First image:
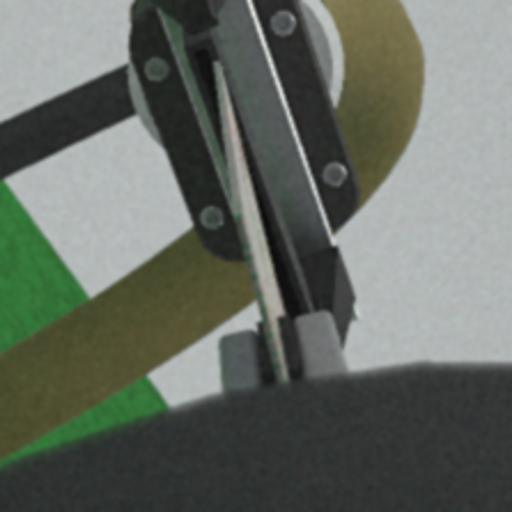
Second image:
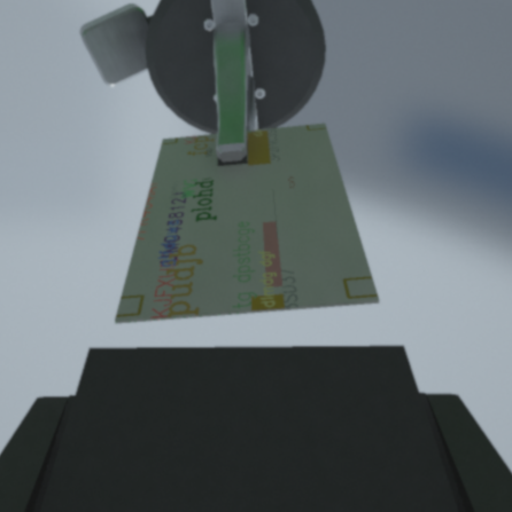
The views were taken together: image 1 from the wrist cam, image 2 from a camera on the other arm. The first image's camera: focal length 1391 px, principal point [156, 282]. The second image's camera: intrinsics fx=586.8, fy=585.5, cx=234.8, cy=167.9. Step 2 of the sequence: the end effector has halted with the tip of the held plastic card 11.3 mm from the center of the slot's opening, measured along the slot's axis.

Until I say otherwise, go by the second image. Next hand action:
Turn the held plastic card 5 degrees anticlockwise, as seen from its tail end. Then slide it straight in.
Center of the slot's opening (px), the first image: [256, 206]
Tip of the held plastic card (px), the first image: [258, 226]
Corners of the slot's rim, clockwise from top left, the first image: [193, 52], [207, 47], [316, 351], [303, 355]
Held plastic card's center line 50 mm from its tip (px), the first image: [280, 339]
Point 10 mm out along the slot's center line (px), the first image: [260, 223]
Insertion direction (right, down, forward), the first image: [0.02, -0.32, 0.95]
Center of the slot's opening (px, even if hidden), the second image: [246, 356]
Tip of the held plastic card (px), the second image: [245, 312]
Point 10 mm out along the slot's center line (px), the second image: [245, 318]
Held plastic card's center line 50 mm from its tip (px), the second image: [244, 187]
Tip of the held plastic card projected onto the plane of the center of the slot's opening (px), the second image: [245, 355]
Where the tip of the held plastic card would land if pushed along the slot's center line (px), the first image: [255, 207]
